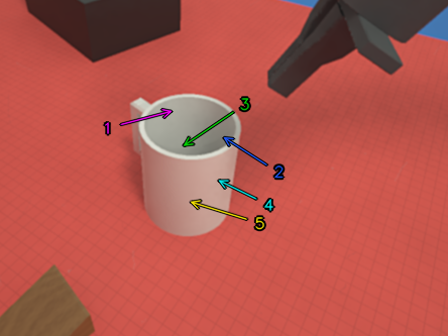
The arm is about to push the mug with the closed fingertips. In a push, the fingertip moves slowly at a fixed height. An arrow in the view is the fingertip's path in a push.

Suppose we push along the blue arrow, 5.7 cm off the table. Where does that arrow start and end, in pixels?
From [266, 164] to [224, 137]

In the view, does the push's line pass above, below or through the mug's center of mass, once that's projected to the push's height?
Above it

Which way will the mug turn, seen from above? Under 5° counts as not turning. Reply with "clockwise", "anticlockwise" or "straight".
anticlockwise
